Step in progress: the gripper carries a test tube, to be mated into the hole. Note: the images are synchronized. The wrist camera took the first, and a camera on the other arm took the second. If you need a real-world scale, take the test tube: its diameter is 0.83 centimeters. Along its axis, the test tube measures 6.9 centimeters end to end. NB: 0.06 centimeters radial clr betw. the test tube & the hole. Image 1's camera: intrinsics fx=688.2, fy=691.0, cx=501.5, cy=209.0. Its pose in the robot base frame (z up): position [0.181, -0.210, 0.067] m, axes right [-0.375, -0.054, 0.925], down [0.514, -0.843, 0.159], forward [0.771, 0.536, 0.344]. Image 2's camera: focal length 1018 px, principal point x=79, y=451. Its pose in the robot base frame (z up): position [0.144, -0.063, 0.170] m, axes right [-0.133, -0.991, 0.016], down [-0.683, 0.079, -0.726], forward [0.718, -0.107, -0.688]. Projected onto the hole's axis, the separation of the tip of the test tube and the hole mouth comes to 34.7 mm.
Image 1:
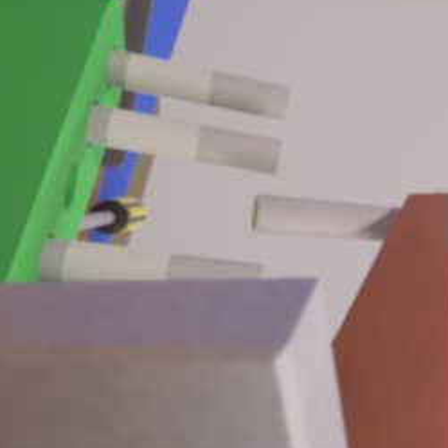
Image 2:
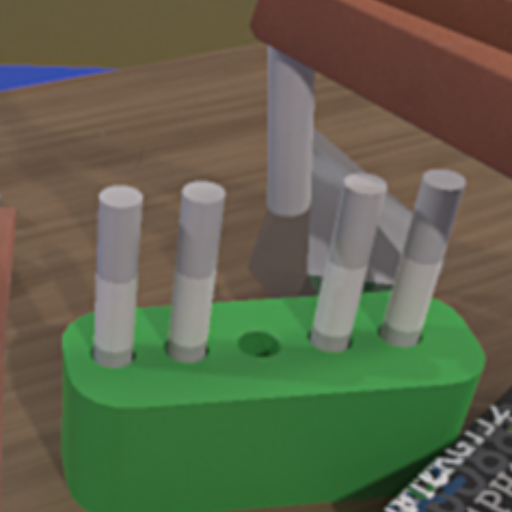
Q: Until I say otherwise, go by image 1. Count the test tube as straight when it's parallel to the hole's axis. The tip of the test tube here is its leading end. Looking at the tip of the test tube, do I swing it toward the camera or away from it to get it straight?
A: Away
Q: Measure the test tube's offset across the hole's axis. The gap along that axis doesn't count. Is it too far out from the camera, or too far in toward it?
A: Too far in toward the camera, 1.9 mm.
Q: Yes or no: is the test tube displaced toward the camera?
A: Yes
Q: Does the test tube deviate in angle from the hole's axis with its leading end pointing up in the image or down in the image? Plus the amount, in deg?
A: down, 4°
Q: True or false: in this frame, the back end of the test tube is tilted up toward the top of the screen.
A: True
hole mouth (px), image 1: x=71, y=187
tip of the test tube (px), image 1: x=254, y=213
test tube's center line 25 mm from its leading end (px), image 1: x=368, y=222
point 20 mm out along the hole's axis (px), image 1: x=180, y=204
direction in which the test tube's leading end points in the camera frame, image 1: [-0.88, -0.09, -0.46]
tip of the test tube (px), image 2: x=288, y=207
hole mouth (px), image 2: x=258, y=343
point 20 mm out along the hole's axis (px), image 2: x=272, y=266
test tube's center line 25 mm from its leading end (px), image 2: x=291, y=81
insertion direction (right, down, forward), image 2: [-0.02, 0.73, 0.69]
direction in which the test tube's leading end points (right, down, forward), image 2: [0.11, 0.76, 0.65]
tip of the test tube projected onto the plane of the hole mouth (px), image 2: x=263, y=348
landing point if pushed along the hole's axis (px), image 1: x=69, y=185
